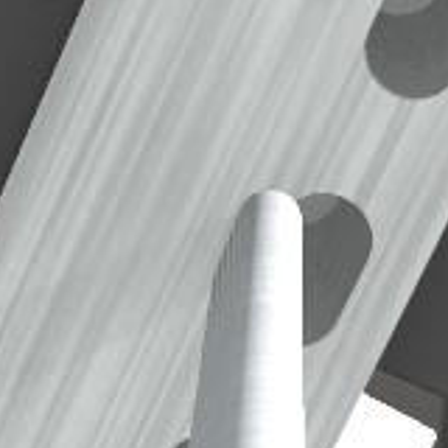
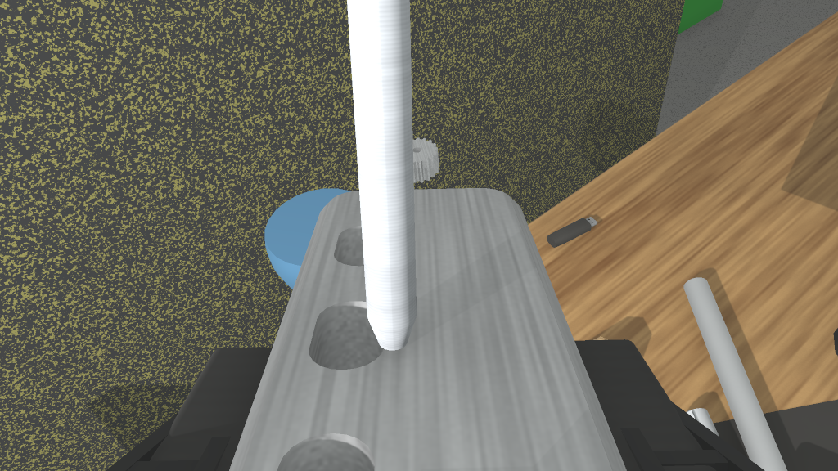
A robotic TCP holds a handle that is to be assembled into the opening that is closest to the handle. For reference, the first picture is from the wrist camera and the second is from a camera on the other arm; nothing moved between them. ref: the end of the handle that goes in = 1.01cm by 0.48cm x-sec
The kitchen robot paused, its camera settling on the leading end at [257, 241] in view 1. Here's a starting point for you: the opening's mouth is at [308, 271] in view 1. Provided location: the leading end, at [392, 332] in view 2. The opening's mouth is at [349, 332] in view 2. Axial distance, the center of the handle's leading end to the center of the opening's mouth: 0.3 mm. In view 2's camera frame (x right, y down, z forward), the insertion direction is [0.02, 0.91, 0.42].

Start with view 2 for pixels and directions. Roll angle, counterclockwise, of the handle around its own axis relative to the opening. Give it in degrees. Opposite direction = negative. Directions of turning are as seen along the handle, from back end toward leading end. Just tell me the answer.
3
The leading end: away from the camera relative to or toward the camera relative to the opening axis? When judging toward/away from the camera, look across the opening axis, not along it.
toward
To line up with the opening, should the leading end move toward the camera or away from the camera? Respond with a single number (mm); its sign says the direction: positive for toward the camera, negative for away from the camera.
-1.0
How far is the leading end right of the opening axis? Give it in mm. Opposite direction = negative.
4.5
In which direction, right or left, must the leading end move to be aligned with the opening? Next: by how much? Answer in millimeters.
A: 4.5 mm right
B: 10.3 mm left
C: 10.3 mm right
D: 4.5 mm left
D
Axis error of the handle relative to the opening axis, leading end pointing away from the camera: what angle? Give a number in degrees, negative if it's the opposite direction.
2
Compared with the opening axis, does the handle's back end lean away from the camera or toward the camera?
toward
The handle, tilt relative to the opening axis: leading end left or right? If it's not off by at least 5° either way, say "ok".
ok
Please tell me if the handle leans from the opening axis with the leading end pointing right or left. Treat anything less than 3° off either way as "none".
none
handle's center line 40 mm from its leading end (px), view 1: [245, 405]
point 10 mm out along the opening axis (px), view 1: [307, 311]
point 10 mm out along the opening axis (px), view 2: [342, 246]
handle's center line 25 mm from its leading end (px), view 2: [382, 92]
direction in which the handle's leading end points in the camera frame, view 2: [0.02, 0.89, 0.45]
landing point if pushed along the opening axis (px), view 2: [392, 334]
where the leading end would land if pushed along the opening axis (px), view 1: [257, 240]
